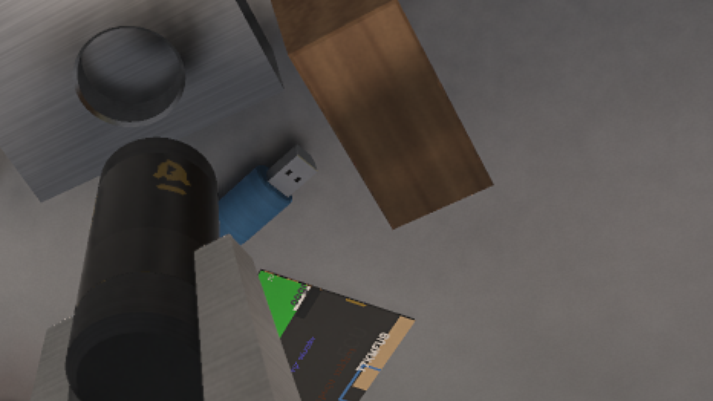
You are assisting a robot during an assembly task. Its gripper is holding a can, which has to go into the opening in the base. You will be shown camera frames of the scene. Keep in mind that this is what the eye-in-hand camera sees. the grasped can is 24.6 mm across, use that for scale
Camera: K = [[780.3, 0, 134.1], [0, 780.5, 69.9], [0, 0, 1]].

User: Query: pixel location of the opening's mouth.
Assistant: (129, 78)
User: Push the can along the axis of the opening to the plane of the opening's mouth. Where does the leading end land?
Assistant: (161, 104)
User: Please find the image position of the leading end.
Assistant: (158, 182)
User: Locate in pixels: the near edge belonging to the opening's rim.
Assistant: (131, 29)
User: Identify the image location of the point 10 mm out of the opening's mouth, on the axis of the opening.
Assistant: (126, 96)
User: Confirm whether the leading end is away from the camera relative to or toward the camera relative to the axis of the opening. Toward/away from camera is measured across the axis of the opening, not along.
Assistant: away
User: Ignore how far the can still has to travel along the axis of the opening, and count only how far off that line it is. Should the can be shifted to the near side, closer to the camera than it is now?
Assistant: Yes
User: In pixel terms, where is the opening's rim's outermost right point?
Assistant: (181, 81)
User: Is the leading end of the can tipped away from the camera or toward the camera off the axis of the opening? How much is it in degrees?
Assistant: toward, 1 degree
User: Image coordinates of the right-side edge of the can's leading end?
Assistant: (207, 186)
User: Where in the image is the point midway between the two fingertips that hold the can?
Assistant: (146, 290)
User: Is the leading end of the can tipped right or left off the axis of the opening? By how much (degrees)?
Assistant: right, 1 degree
